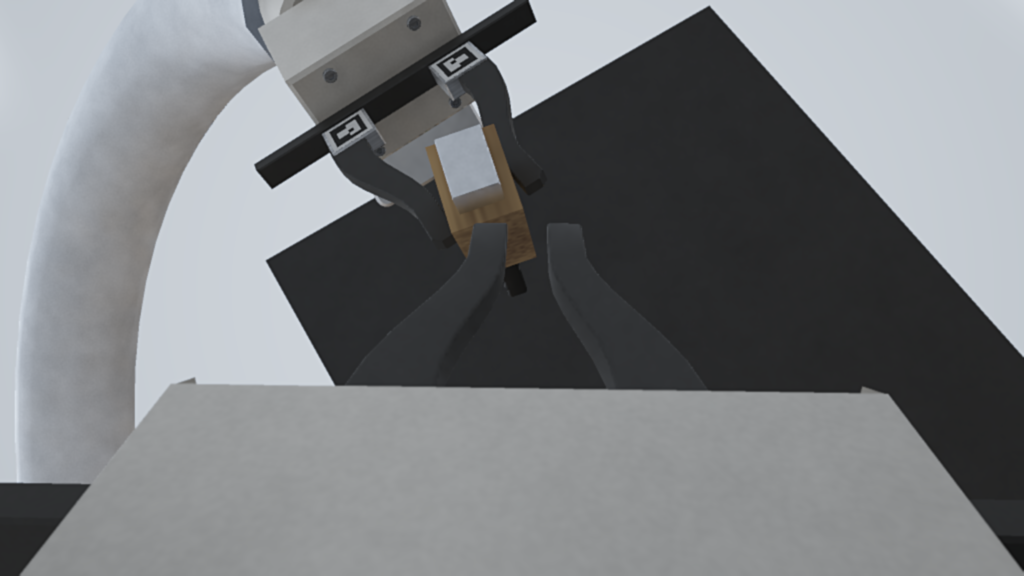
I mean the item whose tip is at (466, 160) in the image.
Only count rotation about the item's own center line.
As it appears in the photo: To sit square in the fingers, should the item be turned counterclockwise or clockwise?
counterclockwise
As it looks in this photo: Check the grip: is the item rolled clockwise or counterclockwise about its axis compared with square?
clockwise
